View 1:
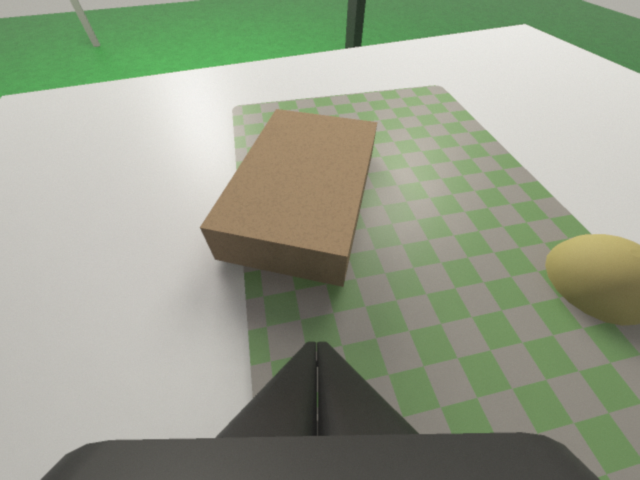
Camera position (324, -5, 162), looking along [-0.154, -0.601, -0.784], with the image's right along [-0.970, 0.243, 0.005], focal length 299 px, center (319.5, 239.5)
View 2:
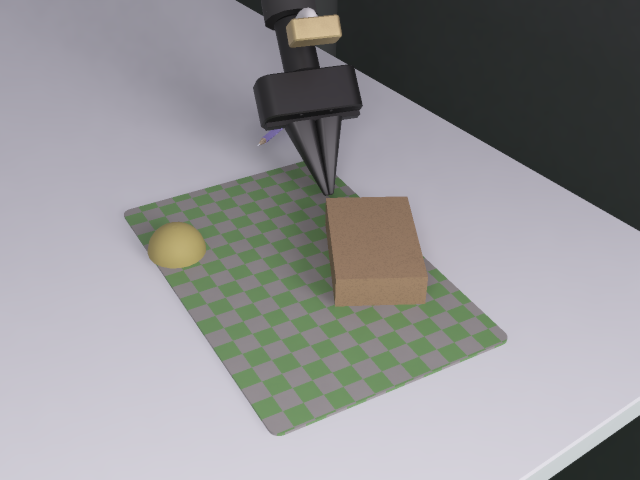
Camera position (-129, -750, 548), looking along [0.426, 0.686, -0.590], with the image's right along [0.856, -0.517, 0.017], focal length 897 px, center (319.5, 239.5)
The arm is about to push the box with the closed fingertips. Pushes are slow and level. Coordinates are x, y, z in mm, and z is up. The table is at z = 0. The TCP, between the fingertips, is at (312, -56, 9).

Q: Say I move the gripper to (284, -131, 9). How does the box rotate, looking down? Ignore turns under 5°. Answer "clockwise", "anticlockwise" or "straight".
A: anticlockwise
